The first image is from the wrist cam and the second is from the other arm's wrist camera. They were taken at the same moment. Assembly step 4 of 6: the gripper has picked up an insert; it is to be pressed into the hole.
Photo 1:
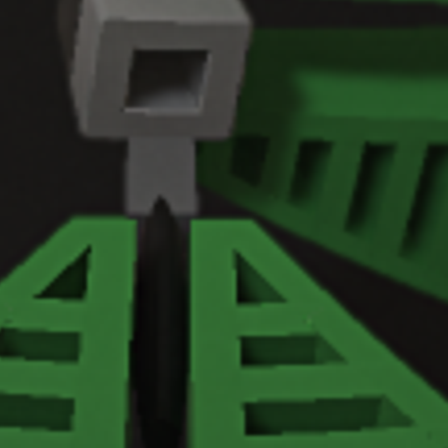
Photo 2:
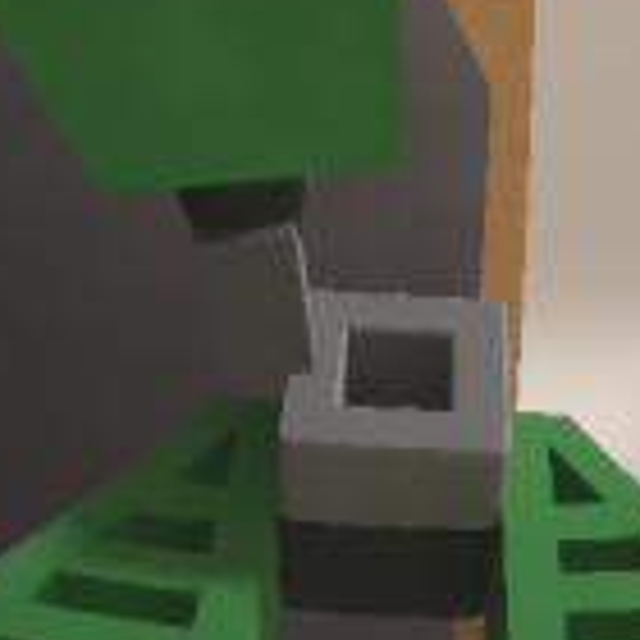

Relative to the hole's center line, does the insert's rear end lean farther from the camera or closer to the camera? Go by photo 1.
Farther
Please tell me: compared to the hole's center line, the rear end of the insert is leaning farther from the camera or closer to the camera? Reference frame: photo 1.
Farther
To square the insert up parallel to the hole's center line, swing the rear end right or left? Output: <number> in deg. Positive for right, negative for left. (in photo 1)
11
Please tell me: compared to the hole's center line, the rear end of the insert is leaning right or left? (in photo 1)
Left
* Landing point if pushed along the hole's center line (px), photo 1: (158, 150)
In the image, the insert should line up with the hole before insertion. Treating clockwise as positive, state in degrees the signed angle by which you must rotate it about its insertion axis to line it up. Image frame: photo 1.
+7°
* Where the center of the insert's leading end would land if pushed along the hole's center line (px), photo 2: (267, 361)
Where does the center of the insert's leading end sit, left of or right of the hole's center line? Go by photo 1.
Left
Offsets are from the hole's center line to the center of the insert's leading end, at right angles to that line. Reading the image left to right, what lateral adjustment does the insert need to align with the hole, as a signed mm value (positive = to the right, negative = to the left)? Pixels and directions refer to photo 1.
+2.9 mm
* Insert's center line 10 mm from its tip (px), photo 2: (248, 231)
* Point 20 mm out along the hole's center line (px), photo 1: (214, 204)
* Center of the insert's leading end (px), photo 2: (267, 349)
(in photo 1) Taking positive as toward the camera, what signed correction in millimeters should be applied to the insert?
+7.6 mm
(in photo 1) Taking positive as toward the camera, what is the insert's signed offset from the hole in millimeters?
-7.6 mm
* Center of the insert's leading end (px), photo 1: (160, 158)
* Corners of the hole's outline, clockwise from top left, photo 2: (347, 328), (450, 333), (449, 408), (339, 403)
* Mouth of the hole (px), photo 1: (167, 82)
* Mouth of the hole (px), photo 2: (396, 368)
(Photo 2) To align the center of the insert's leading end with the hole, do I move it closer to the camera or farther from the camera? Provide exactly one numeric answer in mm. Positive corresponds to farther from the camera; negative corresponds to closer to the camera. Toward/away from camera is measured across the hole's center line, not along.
-0.3
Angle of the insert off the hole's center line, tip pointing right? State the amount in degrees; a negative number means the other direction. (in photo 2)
6
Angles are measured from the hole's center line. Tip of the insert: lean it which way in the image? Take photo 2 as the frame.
Left
